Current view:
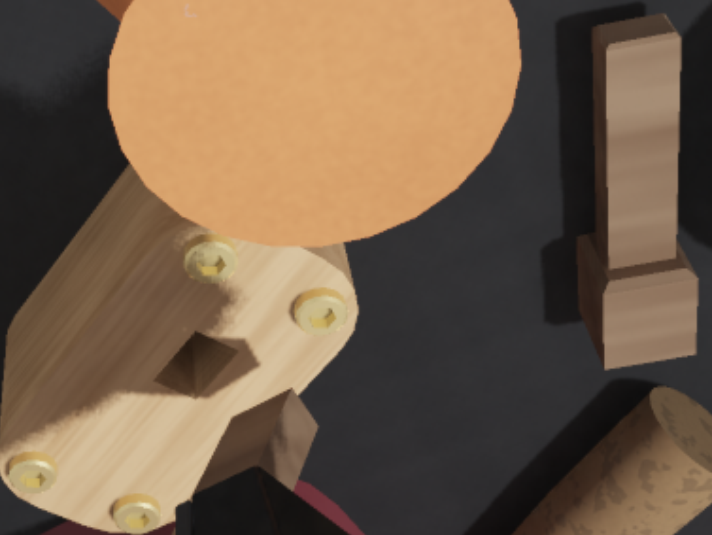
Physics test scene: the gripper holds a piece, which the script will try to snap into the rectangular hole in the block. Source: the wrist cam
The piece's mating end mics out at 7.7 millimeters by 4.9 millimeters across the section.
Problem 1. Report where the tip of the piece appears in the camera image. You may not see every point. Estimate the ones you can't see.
(275, 419)

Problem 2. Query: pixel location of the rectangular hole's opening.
(195, 366)

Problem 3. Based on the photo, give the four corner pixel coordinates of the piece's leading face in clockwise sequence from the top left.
(238, 417), (291, 390), (313, 421), (259, 447)

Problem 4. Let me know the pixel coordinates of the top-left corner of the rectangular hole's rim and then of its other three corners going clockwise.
(195, 330), (239, 350), (196, 399), (152, 380)

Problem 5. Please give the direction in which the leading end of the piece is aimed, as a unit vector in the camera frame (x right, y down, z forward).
[0.29, -0.33, 0.90]

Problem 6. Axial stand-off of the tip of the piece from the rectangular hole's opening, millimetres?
9 mm

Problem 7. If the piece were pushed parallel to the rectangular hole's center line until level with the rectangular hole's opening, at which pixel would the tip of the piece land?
(266, 357)

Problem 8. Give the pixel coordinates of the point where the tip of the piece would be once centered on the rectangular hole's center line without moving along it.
(200, 428)

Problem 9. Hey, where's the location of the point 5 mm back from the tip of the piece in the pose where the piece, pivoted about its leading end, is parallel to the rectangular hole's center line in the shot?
(280, 455)

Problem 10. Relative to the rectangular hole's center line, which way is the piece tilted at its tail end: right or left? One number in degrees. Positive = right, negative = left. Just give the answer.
-17

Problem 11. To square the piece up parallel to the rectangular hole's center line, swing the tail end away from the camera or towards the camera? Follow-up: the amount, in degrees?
Away, 17 degrees

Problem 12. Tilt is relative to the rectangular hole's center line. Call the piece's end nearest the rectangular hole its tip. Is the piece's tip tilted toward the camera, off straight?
No.

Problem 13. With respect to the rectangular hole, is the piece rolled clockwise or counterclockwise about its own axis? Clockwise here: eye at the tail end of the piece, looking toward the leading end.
Clockwise

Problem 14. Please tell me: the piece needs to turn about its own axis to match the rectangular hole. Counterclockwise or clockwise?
Counterclockwise
